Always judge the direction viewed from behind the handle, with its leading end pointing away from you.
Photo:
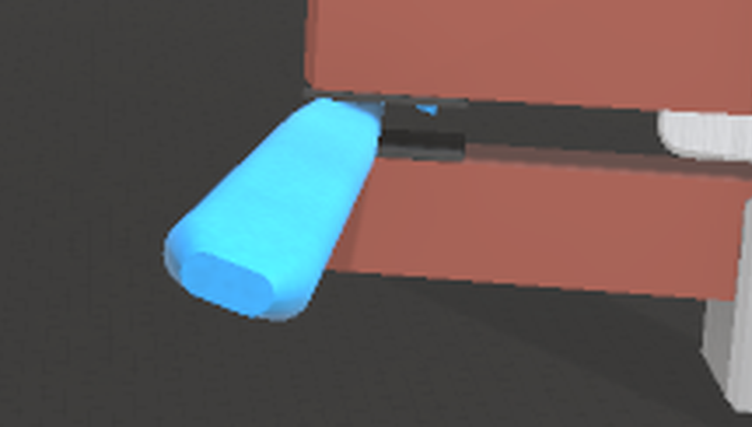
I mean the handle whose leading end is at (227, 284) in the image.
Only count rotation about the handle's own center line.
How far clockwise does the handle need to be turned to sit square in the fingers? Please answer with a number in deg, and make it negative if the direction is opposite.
+18
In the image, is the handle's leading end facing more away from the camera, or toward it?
Toward
